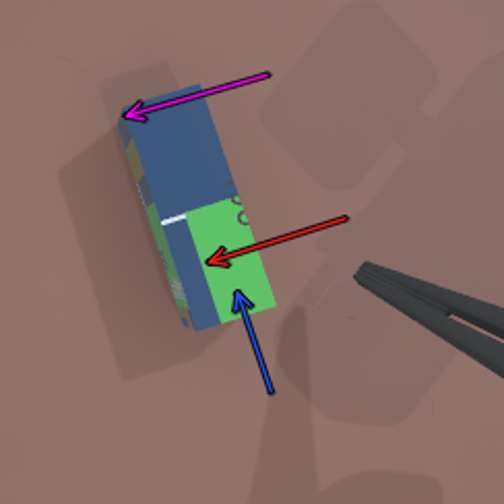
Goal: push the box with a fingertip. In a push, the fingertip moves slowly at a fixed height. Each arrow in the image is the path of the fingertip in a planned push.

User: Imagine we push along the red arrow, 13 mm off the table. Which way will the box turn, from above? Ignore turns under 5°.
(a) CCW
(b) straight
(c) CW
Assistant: c
